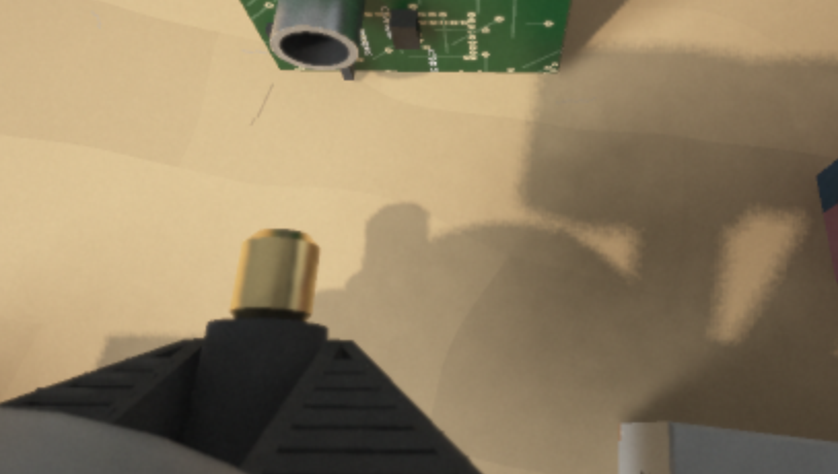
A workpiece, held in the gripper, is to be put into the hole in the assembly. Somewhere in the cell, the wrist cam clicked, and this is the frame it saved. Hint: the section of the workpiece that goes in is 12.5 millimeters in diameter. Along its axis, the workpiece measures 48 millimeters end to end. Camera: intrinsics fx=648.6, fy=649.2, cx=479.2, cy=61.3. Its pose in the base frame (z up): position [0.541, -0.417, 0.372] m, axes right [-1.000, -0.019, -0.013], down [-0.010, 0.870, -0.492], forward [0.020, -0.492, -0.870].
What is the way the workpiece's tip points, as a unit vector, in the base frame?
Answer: [0.01, -1.00, 0.00]
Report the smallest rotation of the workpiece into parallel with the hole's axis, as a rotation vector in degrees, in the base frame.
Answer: [0, 0, -1]
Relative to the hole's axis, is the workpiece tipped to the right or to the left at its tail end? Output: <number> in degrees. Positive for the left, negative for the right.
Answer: -1
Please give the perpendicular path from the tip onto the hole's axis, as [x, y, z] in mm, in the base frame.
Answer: [0.0, 0.0, 0.0]
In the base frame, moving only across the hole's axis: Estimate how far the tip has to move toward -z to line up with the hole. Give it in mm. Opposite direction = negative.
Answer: 0.0
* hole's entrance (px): (314, 49)
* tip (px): (283, 235)
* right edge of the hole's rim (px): (349, 55)
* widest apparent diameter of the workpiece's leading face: 54 px
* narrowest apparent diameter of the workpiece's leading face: 13 px
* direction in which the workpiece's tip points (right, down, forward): [0.01, -0.87, 0.49]
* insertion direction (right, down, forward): [0.02, -0.87, 0.49]
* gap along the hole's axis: 35.6 mm
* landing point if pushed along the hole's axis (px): (314, 49)
